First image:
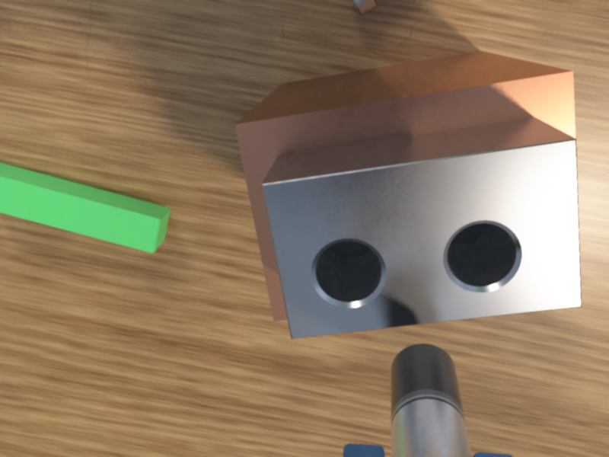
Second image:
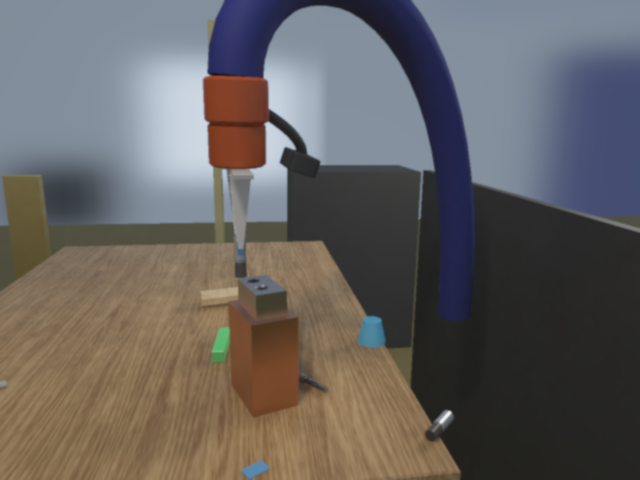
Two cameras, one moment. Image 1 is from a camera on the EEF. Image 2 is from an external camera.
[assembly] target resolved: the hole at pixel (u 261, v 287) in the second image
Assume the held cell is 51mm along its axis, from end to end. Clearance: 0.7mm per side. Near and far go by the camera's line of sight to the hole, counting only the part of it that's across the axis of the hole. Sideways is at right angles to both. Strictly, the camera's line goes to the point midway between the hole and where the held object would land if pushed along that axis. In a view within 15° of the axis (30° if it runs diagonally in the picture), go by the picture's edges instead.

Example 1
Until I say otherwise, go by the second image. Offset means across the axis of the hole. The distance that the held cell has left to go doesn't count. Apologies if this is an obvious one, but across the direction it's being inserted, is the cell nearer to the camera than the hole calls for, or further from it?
further
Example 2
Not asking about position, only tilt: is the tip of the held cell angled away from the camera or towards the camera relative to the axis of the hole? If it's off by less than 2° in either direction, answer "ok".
towards
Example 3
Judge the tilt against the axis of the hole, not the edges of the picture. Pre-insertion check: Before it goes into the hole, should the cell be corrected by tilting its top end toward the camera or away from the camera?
Its top end should be tilted 3° toward the camera.
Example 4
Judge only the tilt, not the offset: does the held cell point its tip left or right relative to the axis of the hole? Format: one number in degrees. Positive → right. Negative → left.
0
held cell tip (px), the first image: (422, 371)
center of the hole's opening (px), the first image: (482, 257)
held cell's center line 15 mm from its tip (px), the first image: (426, 409)
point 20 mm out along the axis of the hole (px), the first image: (502, 292)
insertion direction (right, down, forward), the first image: [0.07, -0.32, 0.95]
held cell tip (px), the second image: (241, 276)
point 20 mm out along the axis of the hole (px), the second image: (261, 272)
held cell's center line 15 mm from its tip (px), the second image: (240, 264)
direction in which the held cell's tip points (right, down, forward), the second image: [0.00, 0.98, 0.18]
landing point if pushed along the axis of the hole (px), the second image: (241, 286)
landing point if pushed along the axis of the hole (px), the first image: (417, 344)
